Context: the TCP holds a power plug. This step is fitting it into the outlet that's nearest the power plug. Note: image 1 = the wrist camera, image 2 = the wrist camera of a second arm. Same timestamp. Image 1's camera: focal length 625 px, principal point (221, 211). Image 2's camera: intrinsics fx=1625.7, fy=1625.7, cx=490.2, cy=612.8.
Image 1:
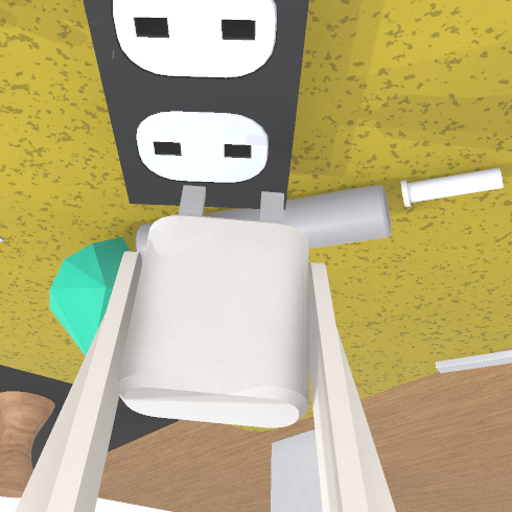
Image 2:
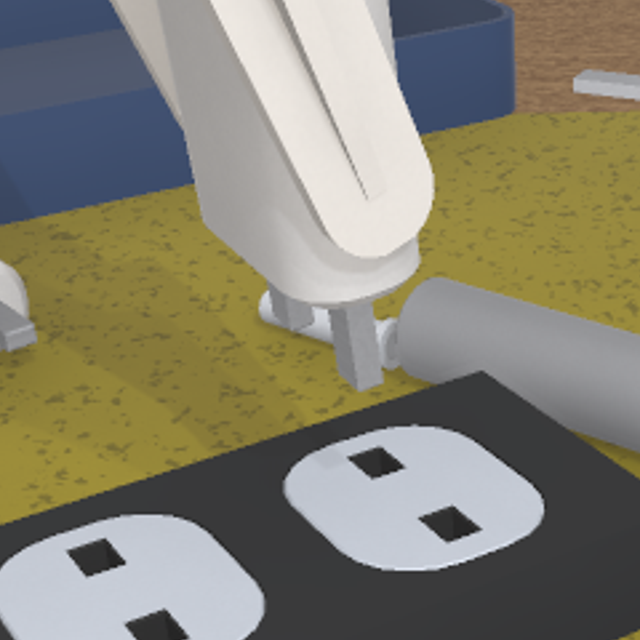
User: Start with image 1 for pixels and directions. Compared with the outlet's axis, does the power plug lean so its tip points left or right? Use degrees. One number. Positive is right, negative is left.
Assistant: +2

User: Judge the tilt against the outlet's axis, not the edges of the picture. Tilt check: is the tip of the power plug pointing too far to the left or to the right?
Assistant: right

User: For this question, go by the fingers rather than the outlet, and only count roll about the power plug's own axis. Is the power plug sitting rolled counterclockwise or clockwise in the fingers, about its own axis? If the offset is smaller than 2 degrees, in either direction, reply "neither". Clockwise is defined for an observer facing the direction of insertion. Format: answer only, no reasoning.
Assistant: neither

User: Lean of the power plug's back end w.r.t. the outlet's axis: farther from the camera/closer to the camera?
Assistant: closer

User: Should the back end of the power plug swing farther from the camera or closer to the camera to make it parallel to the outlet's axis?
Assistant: farther

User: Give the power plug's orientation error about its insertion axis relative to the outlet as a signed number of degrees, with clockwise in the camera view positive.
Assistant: 2°

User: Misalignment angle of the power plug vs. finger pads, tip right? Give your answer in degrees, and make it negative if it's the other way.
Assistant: +2

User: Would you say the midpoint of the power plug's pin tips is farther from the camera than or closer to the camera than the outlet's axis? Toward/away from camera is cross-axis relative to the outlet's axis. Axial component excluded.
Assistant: closer
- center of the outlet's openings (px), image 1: (202, 150)
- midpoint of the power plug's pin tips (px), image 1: (233, 192)
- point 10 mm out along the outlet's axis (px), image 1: (199, 174)
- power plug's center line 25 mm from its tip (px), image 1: (226, 264)
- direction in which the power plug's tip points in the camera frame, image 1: [0.09, -0.76, 0.64]
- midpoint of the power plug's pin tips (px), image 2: (326, 350)
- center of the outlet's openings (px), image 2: (411, 492)
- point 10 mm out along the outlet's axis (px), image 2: (407, 434)
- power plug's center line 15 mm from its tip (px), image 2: (311, 256)
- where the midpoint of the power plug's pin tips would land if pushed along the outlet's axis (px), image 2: (339, 475)
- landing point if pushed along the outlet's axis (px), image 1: (237, 136)

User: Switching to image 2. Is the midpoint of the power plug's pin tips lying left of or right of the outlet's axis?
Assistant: left

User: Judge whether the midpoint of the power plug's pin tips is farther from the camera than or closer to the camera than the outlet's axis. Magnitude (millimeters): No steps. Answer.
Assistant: 7 mm farther
